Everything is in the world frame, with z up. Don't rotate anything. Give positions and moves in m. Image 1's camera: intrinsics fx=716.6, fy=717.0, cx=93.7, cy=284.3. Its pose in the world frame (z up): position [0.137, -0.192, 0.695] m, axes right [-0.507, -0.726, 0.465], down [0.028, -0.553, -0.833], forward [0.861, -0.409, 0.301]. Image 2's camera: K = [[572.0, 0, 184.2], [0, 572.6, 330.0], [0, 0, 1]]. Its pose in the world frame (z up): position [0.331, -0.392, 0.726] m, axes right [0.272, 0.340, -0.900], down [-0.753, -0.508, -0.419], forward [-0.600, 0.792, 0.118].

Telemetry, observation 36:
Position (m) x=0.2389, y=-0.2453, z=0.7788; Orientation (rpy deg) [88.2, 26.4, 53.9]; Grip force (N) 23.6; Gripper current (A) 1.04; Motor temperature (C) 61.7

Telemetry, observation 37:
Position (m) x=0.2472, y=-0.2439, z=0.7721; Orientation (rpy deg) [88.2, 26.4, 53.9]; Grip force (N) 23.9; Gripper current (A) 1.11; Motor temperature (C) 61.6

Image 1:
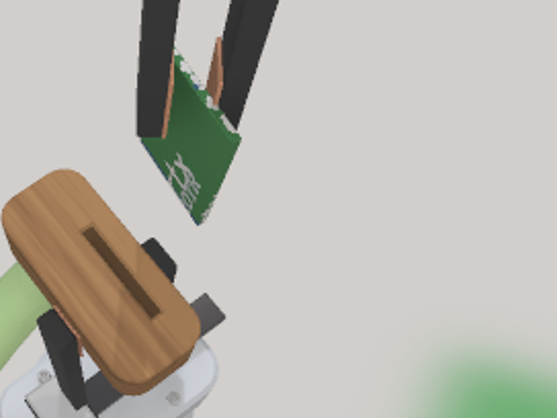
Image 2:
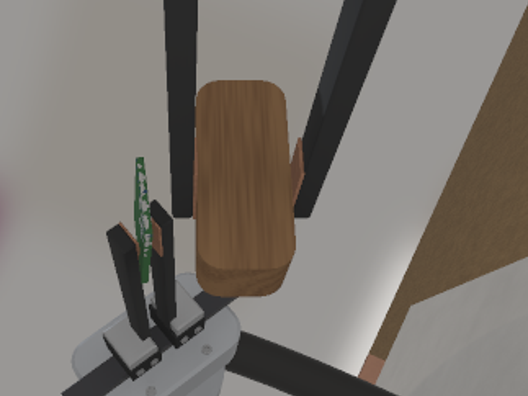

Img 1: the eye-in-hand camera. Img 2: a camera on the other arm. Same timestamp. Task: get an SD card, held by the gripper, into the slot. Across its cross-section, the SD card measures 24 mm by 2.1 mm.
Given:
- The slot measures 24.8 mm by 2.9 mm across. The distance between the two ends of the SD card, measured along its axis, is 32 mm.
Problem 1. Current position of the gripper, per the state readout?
x=0.2472, y=-0.2439, z=0.7721
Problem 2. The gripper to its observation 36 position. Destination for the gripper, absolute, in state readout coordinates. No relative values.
x=0.2389, y=-0.2453, z=0.7788
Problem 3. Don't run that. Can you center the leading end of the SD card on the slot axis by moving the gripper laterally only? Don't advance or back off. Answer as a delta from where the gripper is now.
x=0.0011, y=0.0005, z=-0.0225
